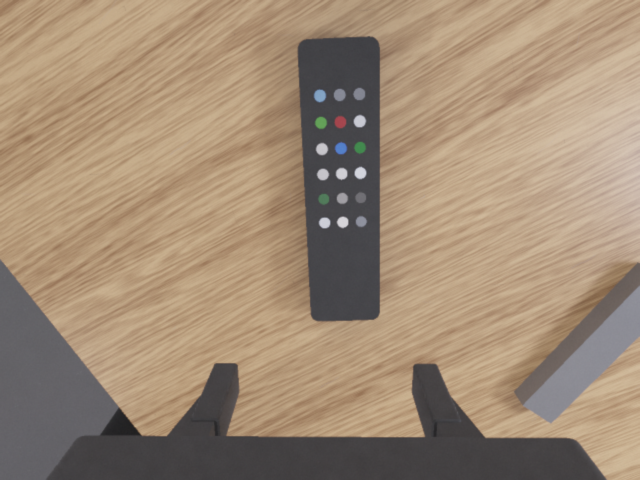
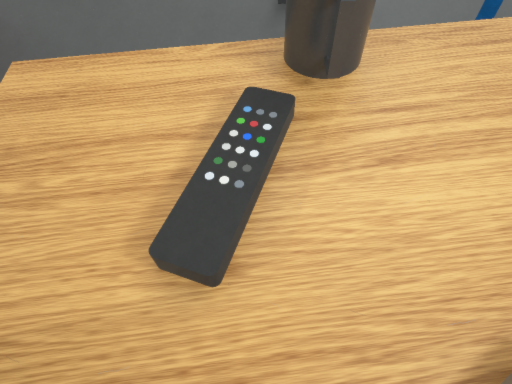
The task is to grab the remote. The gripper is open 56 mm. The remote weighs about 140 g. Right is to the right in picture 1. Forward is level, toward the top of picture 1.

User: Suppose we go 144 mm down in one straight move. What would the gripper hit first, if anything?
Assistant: Nothing
